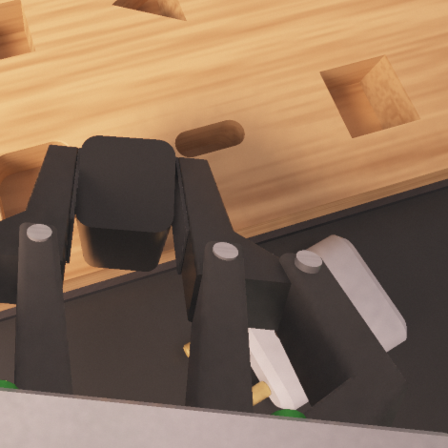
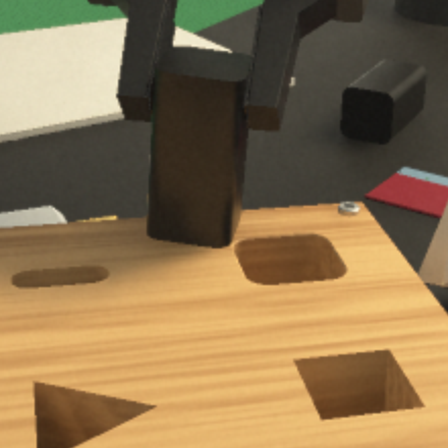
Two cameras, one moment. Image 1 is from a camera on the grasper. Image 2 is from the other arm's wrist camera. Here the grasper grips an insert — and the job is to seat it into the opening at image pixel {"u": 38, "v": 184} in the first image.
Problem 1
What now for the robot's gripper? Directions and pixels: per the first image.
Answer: Swing the insert's rear end 3 degrees right, pivoting on its tip. Twist it 22 degrees counterclockwise, as seen from its rear end. Shift the insert 24.3 mm left and 13.7 mm toward the top of the picture. Then slide it straight in.
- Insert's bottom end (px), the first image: (122, 231)
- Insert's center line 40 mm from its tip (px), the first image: (125, 186)
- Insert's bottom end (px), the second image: (194, 224)
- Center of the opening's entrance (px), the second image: (288, 257)
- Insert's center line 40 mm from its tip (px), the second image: (205, 75)
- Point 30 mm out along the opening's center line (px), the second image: (294, 142)
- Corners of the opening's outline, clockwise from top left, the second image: (229, 239), (322, 232), (351, 277), (250, 286)
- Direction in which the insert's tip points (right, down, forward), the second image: [-0.11, 0.91, 0.40]
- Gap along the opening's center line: 0.9 mm
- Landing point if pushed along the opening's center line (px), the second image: (194, 228)
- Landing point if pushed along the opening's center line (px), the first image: (122, 232)
